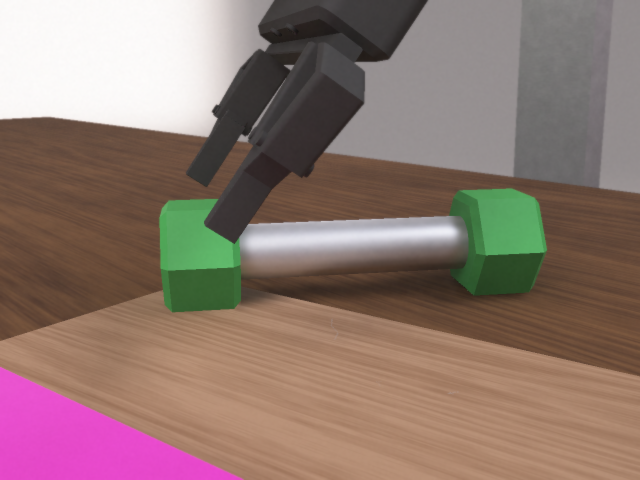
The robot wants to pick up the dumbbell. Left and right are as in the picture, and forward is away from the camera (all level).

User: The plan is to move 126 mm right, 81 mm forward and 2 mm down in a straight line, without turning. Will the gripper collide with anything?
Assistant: No.
